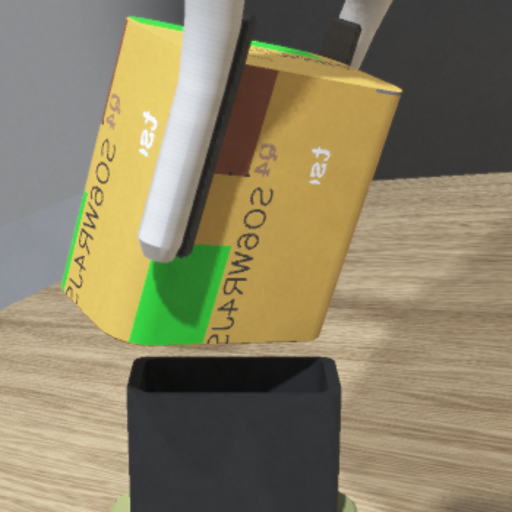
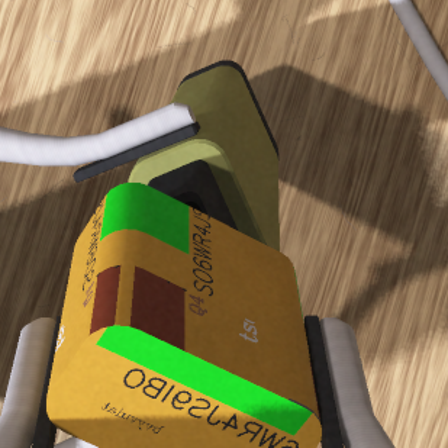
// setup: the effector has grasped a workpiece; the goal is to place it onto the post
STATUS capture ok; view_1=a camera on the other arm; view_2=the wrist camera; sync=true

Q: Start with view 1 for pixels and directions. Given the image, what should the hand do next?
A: Tilt the workpiece's tail end 16° left and 2° to the far side, pivoting on its leading end. Turn it 35° clockwise, as seen from its tail end. Shift the workpiece 4.8 mm right and 1.4 mm to the near side. Then push it straight on.

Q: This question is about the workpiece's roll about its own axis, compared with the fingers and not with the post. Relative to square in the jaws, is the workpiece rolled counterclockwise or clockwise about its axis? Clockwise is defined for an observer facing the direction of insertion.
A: Clockwise

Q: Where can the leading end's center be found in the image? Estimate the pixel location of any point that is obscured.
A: (194, 310)

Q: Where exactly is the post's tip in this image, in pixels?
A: (234, 375)

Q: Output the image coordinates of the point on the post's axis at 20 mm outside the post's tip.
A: (234, 219)

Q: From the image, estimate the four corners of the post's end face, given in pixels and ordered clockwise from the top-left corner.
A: (134, 356), (333, 356), (343, 395), (124, 395)

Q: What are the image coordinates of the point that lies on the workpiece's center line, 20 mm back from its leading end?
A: (239, 158)

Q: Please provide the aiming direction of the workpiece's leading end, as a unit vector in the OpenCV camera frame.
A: [-0.27, 0.91, 0.31]

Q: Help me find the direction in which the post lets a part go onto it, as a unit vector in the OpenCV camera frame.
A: [0.00, 0.96, 0.29]

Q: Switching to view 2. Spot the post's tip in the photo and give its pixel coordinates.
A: (195, 275)

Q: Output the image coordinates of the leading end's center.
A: (185, 262)

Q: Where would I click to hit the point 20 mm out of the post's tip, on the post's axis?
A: (183, 326)

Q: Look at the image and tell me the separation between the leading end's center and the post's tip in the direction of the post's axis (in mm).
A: 8.0

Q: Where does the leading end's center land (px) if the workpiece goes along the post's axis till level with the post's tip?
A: (190, 245)

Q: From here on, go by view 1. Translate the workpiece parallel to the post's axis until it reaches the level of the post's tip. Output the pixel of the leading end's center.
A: (195, 370)
